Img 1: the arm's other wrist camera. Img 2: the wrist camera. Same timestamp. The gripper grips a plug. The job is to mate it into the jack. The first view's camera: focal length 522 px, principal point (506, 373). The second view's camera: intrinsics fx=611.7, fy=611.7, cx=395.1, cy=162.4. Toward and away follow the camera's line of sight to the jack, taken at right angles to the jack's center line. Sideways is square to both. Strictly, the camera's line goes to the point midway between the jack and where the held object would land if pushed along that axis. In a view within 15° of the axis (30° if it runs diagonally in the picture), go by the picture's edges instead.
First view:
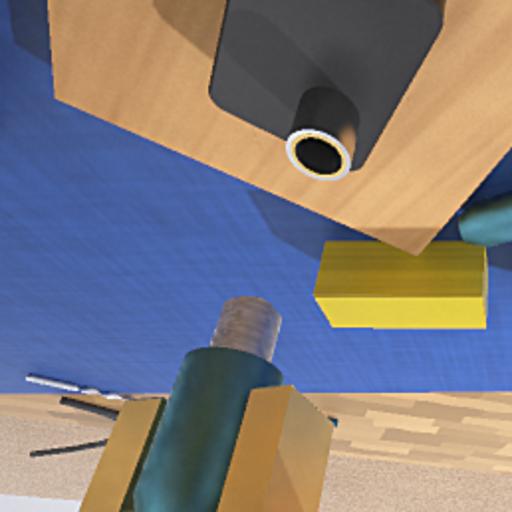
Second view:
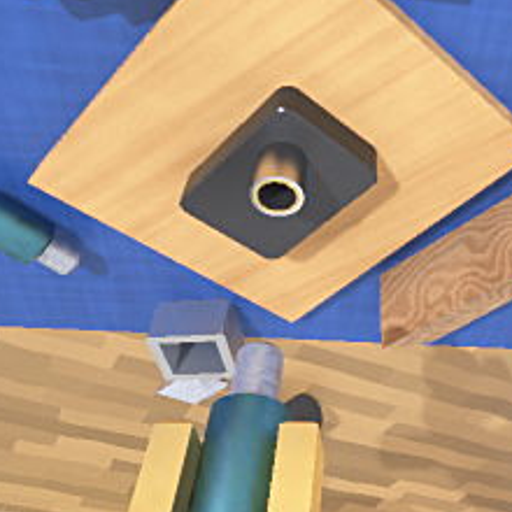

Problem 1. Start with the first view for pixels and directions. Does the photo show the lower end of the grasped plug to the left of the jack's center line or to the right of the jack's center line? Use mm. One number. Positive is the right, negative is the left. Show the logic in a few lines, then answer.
Tip at (255, 307), jack at (318, 156)
Gap along the axis ≈ 44.8 mm
Pushed straight in, it lands at (302, 142)
Its miss has a component of 19.2 px to the left
Scale that way ≈ 4.87 px/mm
Offset = 19.2 / 4.87 = 3.9 mm
Final answer: -3.9
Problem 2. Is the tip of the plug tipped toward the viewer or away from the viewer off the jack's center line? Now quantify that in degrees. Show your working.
If it were straight, the plug would be seen about 60° from end-on
It's seen about 57° from end-on
Its back end leans 60 - 57 = 3° toward the viewer, so its tip points away from the viewer
Final answer: Away, 3°
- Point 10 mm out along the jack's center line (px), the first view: (310, 187)
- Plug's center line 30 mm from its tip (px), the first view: (208, 459)
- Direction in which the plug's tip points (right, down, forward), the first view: [0.00, -0.86, 0.51]
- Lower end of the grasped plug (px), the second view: (262, 349)
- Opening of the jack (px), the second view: (276, 196)
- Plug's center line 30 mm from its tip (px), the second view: (235, 498)
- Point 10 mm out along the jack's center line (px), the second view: (272, 222)
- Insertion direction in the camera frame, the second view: [-0.03, -0.63, 0.77]
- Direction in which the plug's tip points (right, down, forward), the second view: [0.00, -0.67, 0.74]
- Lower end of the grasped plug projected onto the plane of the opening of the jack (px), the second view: (284, 207)
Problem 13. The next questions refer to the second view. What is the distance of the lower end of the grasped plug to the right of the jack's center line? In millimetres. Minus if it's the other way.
2.6
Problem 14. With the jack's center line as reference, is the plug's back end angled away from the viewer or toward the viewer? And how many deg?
Away, 3°
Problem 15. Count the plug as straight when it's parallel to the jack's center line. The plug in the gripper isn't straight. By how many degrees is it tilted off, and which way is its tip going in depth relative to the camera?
3°, tip toward the camera
